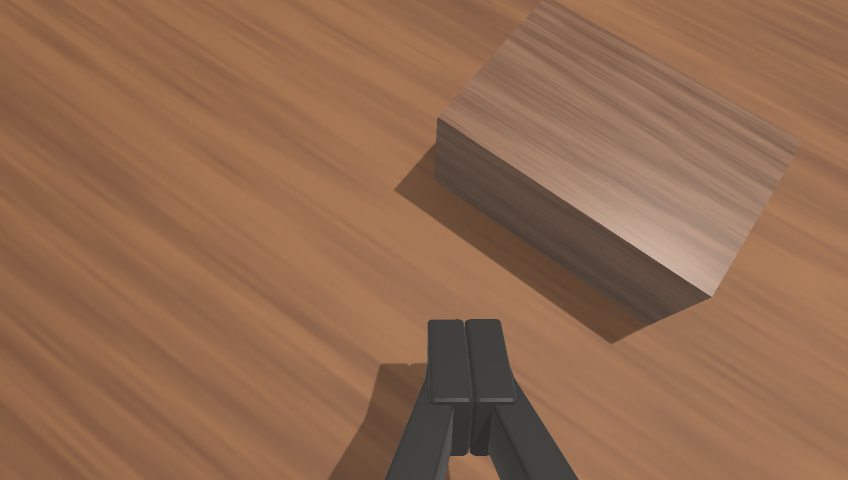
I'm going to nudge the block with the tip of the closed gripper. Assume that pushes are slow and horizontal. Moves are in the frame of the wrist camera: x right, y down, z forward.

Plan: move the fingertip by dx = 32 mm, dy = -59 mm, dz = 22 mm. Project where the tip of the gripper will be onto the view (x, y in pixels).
[572, 116]

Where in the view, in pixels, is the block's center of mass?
[596, 162]

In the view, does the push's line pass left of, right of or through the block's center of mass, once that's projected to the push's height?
Left of it

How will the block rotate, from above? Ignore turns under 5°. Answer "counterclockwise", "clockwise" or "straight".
clockwise

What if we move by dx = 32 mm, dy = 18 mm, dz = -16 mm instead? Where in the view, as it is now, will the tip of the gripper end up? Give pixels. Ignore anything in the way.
[628, 450]

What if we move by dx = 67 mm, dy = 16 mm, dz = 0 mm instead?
[748, 412]

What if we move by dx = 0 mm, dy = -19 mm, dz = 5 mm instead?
[461, 265]

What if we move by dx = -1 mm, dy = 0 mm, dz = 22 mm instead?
[454, 329]

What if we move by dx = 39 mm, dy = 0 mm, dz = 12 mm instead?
[609, 336]

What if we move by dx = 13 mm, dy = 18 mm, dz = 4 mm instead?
[515, 417]
